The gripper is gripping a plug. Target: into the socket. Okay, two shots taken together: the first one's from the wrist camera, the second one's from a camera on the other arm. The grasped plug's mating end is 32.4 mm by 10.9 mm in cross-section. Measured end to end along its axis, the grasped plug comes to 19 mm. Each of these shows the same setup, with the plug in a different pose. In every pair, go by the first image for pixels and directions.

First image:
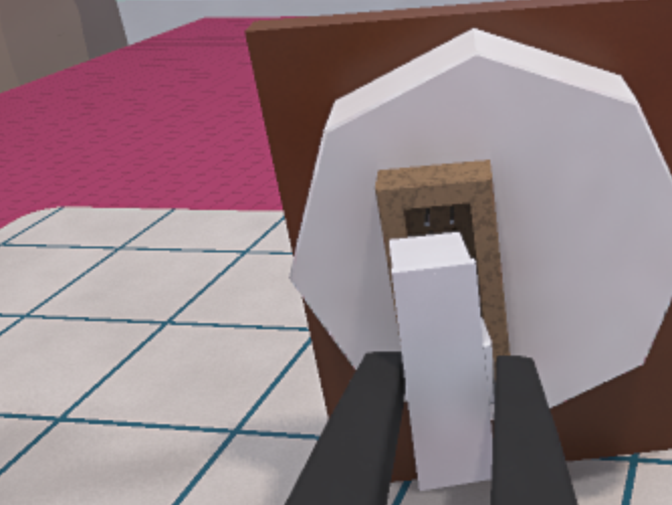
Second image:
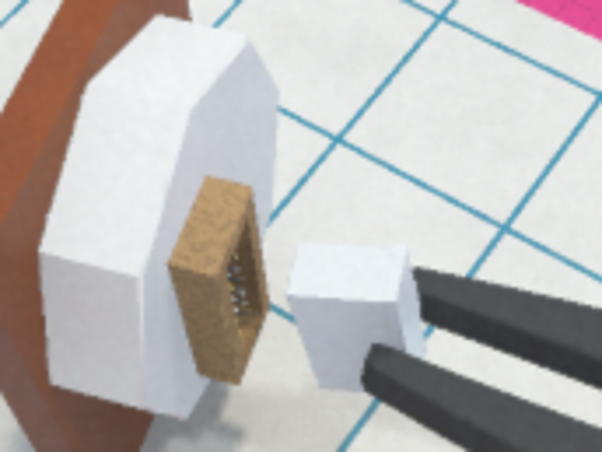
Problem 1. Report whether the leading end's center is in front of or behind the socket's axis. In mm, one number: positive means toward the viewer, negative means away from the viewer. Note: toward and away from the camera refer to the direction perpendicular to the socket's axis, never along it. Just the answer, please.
-0.4

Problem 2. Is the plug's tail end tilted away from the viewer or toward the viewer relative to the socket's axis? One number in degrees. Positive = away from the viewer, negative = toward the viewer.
-9

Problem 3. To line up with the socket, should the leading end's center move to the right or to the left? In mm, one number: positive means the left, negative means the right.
-2.1

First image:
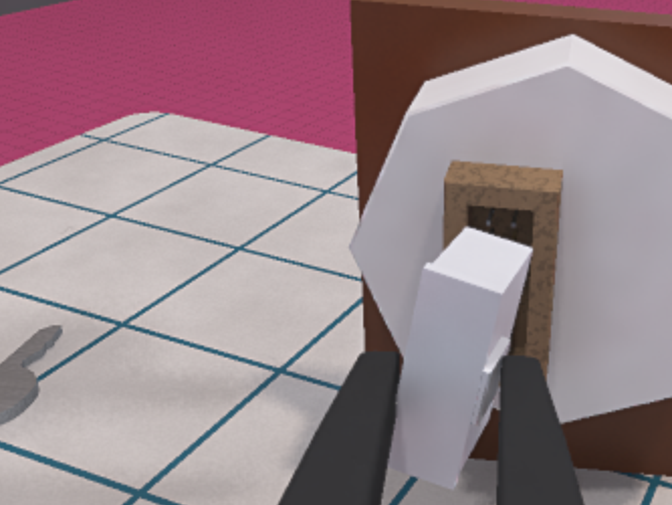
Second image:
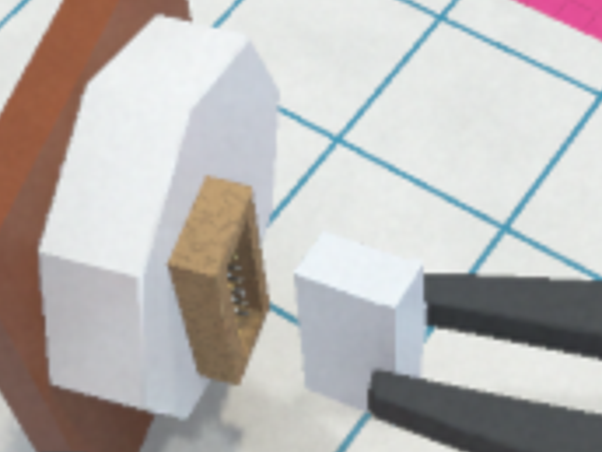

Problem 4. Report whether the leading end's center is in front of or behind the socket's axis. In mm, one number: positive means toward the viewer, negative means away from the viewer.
+1.1

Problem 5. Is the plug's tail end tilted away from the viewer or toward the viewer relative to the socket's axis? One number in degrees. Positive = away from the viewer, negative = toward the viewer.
-4

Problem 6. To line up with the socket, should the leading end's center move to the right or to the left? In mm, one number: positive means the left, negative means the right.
-1.7

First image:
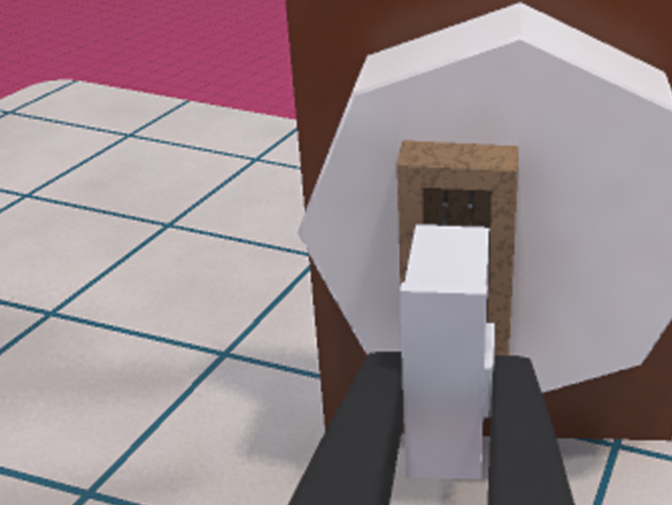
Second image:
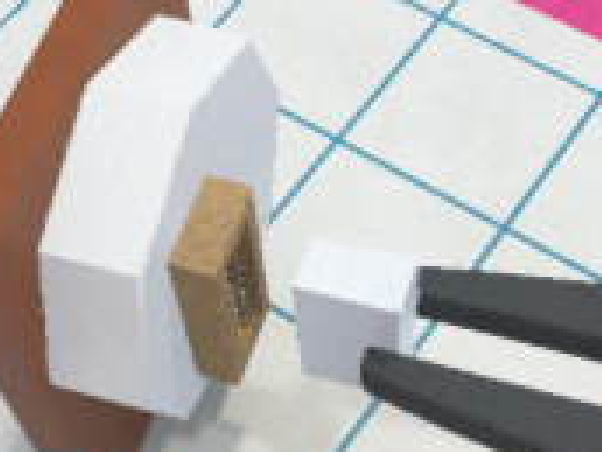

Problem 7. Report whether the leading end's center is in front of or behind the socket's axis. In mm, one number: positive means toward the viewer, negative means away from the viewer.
0.0

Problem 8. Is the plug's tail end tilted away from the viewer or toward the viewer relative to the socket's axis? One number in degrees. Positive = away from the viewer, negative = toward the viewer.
0

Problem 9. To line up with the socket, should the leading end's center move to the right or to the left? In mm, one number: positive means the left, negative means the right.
0.0
